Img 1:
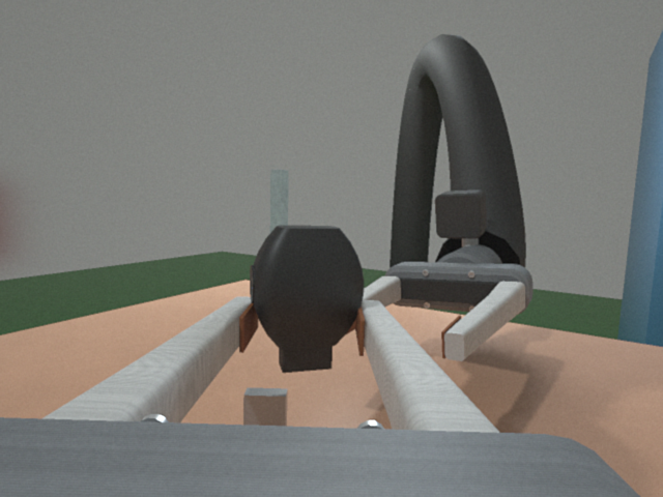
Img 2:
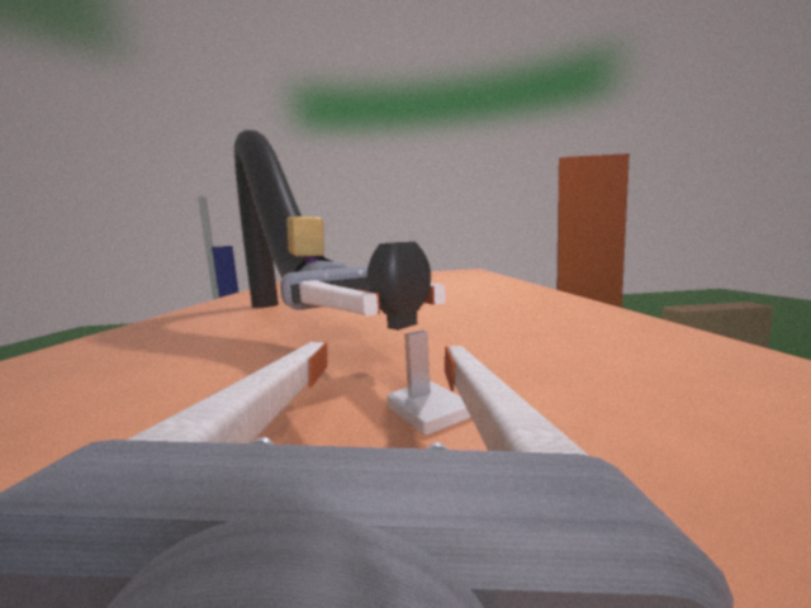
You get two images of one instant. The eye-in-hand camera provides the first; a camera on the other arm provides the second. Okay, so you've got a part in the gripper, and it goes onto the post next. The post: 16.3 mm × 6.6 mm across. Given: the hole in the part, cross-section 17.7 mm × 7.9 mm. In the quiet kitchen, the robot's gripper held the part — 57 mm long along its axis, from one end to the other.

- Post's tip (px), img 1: (266, 391)
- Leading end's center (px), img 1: (305, 366)
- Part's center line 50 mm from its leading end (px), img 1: (307, 245)
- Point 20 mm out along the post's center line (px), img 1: (266, 343)
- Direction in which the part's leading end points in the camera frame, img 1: [-0.03, 0.99, 0.12]
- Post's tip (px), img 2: (416, 332)
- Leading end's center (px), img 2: (402, 326)
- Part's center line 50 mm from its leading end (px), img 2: (398, 253)
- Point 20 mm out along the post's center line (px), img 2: (414, 305)
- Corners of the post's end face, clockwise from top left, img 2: (404, 333), (422, 329), (427, 331), (408, 335)
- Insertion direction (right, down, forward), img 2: [0.06, 0.98, 0.17]
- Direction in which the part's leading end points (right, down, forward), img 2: [0.06, 0.98, 0.17]
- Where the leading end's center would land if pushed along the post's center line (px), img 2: (403, 338)
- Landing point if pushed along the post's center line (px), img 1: (304, 385)
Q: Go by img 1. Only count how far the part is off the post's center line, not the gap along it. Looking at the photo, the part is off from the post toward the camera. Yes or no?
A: No
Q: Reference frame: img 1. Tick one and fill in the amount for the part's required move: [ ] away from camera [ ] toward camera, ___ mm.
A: Toward camera, 5.3 mm
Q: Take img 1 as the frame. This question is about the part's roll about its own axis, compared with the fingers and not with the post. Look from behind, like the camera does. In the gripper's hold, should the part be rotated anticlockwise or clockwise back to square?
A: It should be rotated clockwise by 16 degrees.
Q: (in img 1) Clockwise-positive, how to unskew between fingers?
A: +16°
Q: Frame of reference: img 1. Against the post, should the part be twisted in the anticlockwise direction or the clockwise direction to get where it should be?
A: clockwise
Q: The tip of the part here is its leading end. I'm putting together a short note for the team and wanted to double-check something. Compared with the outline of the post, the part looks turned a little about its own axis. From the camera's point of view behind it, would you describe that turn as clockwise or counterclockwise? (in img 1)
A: Counterclockwise
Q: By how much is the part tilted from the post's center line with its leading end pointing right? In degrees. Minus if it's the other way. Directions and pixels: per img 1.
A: 0
